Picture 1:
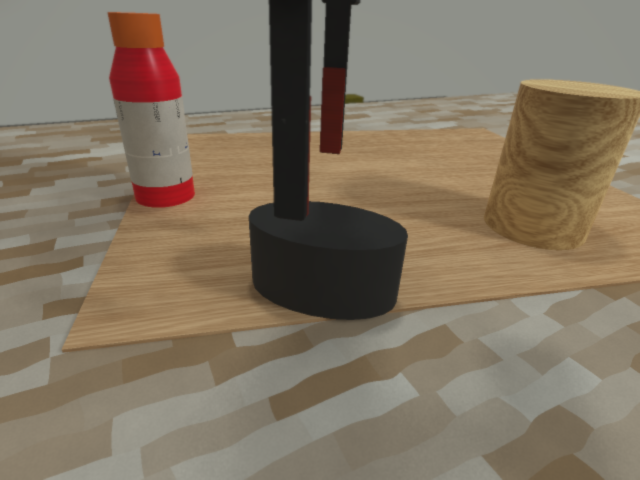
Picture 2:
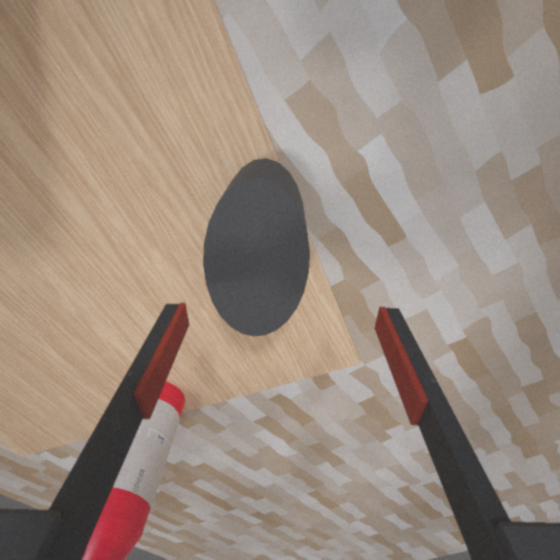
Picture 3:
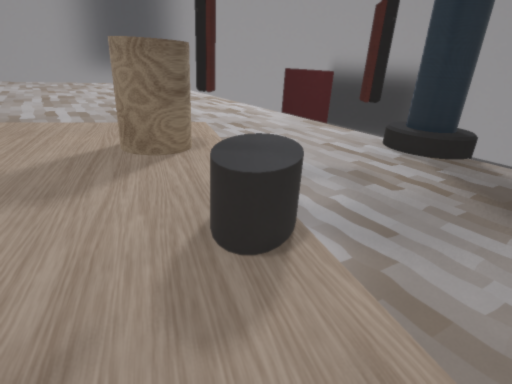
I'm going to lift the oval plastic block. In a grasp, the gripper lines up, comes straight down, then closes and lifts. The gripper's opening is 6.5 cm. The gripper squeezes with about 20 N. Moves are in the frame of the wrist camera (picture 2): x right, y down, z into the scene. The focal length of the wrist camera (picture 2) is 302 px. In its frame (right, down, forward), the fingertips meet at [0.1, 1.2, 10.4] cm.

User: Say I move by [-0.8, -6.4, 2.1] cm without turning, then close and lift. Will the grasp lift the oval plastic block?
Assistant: No.

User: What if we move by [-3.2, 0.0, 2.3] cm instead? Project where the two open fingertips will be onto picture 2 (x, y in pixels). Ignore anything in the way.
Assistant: [129, 307] and [282, 310]
